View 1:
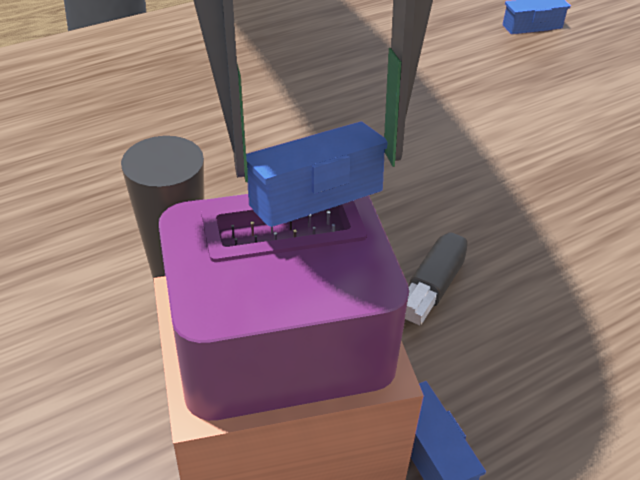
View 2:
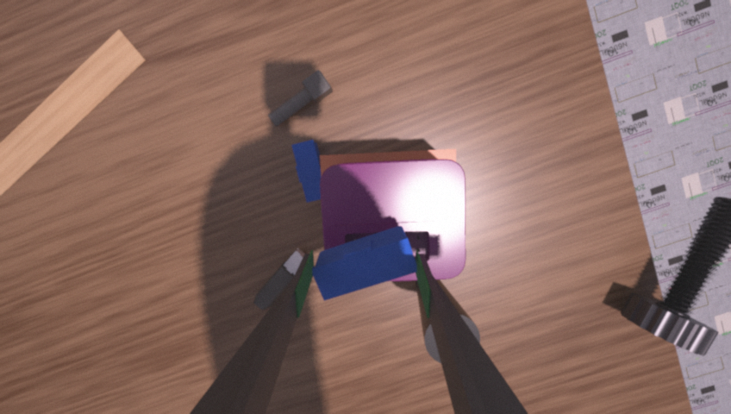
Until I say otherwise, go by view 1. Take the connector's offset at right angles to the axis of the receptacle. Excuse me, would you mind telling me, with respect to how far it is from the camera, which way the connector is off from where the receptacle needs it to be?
Too far from the camera

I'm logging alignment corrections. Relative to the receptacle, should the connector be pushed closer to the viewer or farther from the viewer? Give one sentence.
It should be pushed closer to the viewer.

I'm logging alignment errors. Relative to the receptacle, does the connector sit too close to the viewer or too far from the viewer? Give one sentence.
It sits too far from the viewer.

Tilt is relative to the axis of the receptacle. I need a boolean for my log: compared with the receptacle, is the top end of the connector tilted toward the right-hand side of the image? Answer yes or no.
no

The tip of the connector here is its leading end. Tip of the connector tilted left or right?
Right

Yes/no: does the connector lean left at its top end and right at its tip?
yes

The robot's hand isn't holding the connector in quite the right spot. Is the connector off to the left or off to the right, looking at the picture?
It's off to the right.

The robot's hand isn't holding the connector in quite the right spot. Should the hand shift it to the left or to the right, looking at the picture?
It should shift it to the left.

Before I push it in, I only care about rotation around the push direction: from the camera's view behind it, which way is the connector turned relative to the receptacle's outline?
Counterclockwise

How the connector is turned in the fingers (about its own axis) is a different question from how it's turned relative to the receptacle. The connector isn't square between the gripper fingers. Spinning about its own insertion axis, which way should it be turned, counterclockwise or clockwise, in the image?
clockwise

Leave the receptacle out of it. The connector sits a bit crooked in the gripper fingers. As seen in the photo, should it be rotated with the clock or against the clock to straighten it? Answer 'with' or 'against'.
with

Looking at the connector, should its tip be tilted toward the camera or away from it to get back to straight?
away
